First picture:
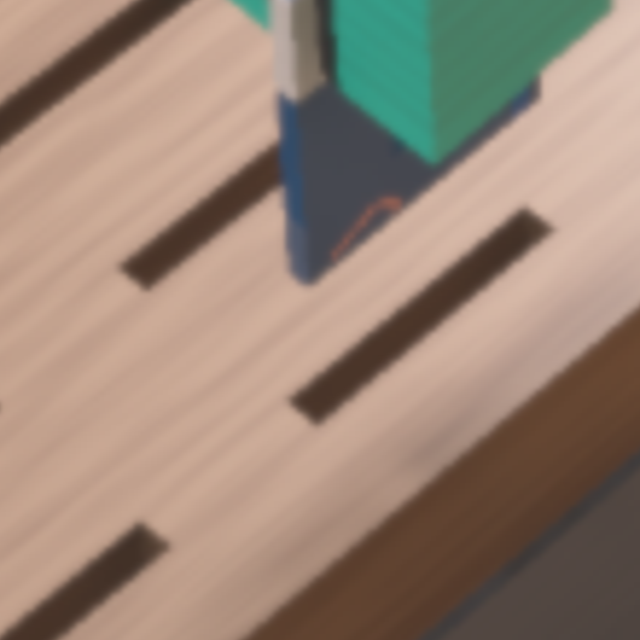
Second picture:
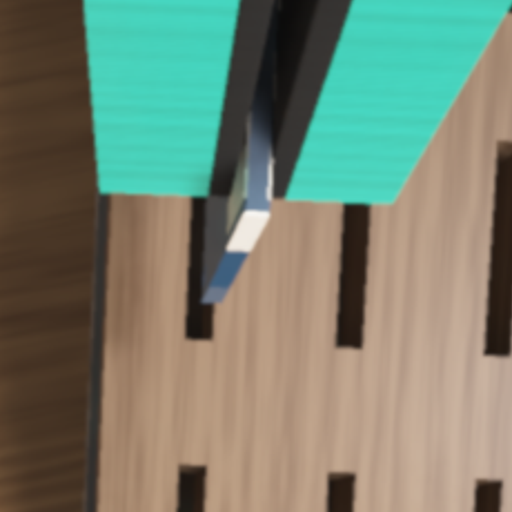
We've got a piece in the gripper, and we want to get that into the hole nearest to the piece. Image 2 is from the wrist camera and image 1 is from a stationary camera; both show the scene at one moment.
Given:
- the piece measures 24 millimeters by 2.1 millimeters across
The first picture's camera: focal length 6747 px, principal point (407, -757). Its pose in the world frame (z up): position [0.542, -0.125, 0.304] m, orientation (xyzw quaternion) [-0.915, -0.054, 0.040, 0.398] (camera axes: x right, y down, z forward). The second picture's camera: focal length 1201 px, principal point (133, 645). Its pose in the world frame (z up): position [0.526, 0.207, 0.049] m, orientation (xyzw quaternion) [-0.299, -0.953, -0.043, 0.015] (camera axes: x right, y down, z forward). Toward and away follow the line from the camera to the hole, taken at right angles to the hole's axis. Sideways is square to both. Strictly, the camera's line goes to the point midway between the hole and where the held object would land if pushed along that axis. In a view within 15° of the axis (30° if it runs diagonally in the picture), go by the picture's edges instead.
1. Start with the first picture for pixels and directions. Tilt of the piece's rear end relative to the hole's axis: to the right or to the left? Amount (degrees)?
0°
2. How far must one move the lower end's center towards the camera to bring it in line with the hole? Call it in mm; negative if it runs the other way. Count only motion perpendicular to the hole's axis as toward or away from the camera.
-1
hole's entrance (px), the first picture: (422, 314)
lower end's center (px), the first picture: (415, 187)
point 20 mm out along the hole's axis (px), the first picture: (414, 141)
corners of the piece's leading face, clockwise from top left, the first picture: (288, 275), (520, 85), (541, 101), (308, 291)
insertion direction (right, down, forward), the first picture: [0.03, 0.73, 0.68]
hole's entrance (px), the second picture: (203, 231)
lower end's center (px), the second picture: (216, 187)
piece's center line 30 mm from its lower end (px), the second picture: (260, 69)
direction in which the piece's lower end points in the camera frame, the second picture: [-0.05, -0.06, 1.00]
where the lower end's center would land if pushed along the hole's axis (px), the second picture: (200, 227)
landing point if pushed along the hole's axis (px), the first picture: (421, 320)
